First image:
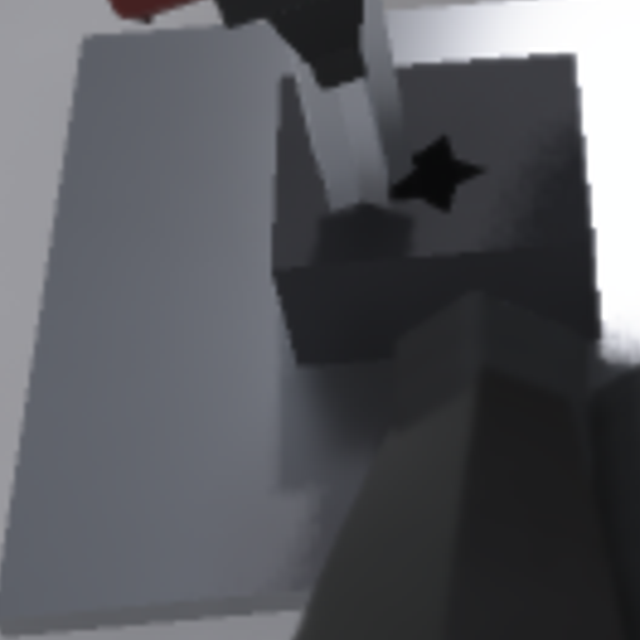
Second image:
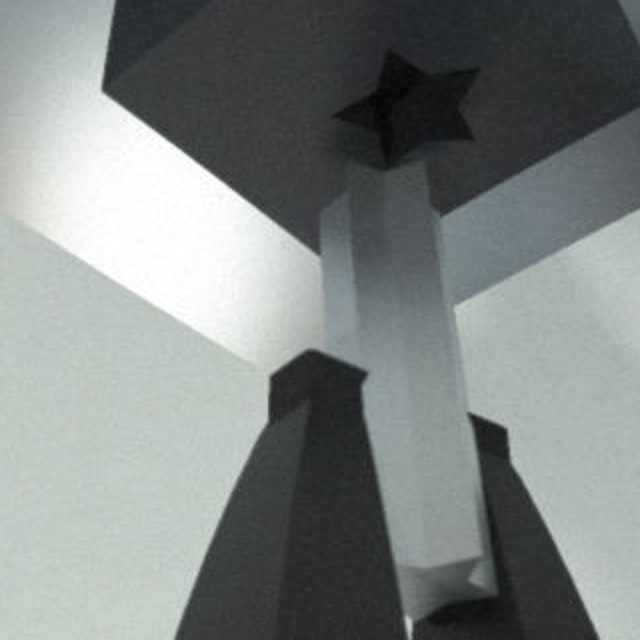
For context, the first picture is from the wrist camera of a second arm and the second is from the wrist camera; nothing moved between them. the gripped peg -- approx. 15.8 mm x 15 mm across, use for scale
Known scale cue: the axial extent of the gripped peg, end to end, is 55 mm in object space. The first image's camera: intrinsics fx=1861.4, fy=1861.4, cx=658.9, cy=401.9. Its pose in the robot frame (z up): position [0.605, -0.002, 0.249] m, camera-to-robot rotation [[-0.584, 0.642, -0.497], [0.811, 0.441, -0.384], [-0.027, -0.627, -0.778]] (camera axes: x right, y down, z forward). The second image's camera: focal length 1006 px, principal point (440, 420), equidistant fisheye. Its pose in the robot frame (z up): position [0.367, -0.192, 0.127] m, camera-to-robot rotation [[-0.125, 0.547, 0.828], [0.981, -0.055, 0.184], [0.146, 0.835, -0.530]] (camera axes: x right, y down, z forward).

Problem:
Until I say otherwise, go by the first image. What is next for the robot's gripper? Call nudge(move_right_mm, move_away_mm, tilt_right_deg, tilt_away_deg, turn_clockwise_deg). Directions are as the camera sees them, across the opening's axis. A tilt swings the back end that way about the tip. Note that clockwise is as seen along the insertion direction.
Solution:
nudge(10.5, 4.5, 1, -3, 13)
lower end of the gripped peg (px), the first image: (365, 182)
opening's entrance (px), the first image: (428, 174)
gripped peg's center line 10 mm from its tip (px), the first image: (354, 135)
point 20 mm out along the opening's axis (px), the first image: (412, 84)
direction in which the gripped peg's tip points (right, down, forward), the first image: [0.05, 0.66, 0.75]
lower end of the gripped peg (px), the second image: (381, 198)
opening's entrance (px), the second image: (412, 109)
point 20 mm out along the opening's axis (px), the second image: (435, 222)
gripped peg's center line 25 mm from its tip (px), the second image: (396, 350)
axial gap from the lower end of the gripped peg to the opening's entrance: 5.0 mm
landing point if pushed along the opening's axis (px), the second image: (377, 172)
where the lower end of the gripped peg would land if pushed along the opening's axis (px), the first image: (369, 204)
